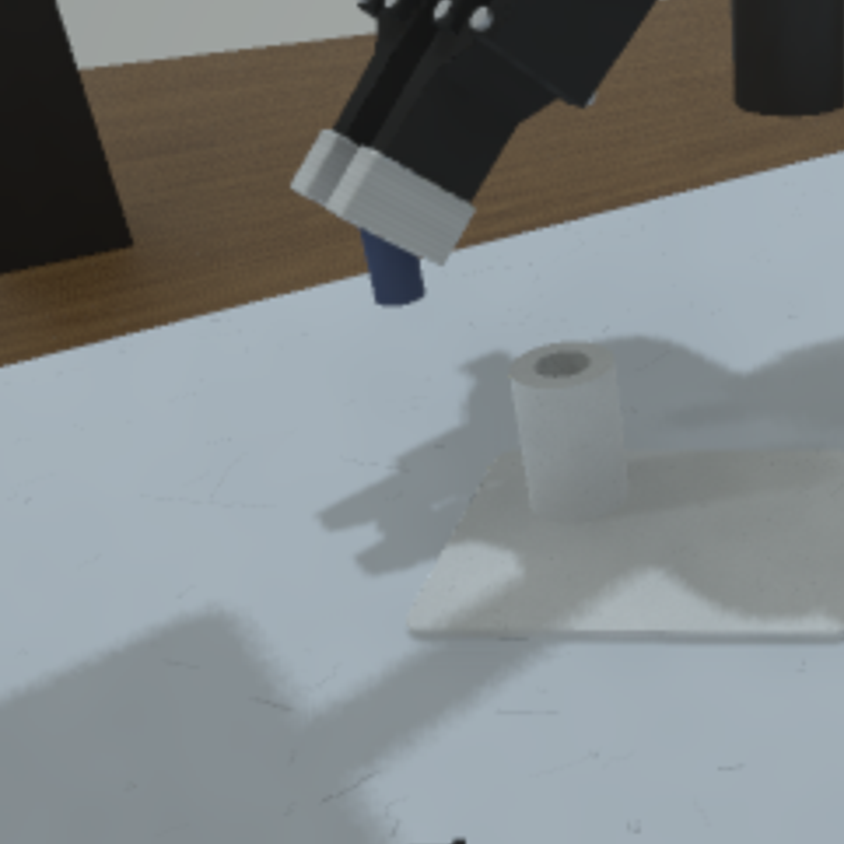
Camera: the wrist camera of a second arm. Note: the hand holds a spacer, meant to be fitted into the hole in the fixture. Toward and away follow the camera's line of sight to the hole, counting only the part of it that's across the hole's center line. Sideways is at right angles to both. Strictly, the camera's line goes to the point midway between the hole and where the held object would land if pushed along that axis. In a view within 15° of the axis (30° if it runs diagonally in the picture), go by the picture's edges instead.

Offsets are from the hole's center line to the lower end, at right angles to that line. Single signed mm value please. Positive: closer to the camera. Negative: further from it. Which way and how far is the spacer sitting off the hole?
-30.6

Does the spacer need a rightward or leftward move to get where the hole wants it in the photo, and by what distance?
Rightward, 29.6 mm
